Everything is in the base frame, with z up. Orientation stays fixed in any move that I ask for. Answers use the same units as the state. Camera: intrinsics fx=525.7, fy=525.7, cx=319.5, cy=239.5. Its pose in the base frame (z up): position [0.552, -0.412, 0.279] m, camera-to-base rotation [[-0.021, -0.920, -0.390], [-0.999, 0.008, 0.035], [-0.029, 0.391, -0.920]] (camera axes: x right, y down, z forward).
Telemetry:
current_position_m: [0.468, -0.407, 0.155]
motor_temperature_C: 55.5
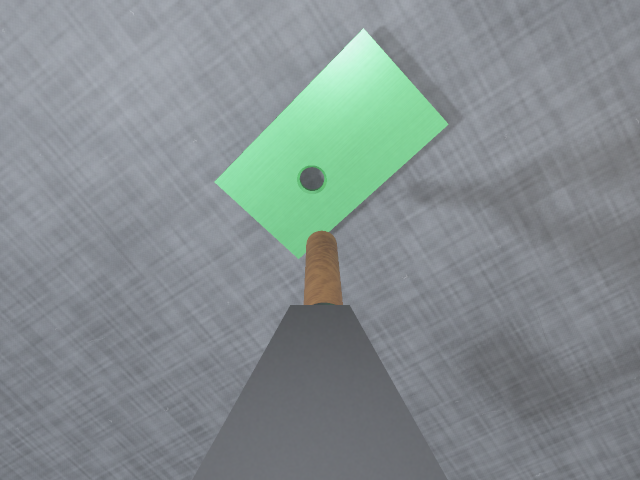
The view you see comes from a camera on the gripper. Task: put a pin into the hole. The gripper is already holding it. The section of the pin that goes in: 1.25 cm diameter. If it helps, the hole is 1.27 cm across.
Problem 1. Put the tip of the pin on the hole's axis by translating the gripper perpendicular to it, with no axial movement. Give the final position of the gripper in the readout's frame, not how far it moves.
[0.476, -0.401, 0.155]

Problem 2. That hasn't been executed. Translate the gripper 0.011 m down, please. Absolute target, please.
[0.468, -0.407, 0.144]
